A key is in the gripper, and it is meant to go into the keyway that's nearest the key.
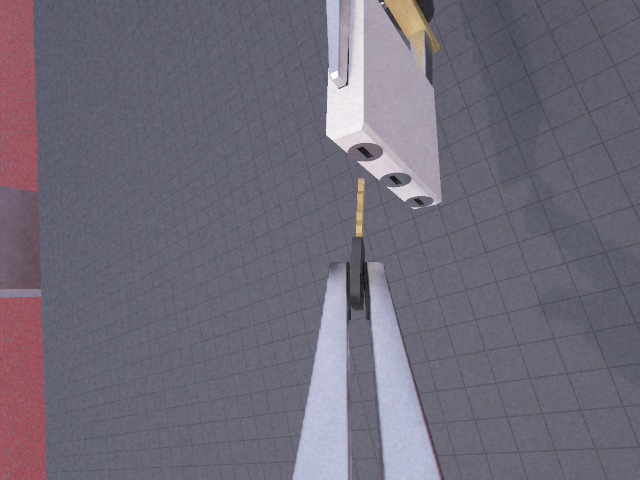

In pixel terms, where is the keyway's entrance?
(365, 152)

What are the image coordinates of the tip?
(361, 179)

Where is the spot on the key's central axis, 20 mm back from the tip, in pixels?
(359, 228)

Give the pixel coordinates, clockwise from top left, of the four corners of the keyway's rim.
(356, 148), (362, 146), (373, 156), (367, 158)

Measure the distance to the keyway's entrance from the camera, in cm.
16.3 cm

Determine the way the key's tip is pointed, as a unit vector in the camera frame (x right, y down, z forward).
[0.06, -0.95, 0.31]

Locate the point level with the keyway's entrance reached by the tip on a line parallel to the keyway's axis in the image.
(361, 149)

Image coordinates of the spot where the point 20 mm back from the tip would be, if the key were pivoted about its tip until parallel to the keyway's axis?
(361, 228)

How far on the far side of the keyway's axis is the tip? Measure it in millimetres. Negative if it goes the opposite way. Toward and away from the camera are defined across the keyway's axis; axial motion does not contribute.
-2.6

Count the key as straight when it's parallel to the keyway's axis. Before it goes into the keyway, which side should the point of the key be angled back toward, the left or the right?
It should be angled back toward the left.

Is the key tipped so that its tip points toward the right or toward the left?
Its tip points toward the right.

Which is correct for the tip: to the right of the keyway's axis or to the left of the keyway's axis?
Left

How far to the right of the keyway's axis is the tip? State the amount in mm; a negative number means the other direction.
-1.5

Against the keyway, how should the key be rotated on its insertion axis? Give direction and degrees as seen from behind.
Anticlockwise 26°

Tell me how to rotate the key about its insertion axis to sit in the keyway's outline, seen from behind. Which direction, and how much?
Counterclockwise, 26 degrees

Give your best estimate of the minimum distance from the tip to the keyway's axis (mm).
3.1
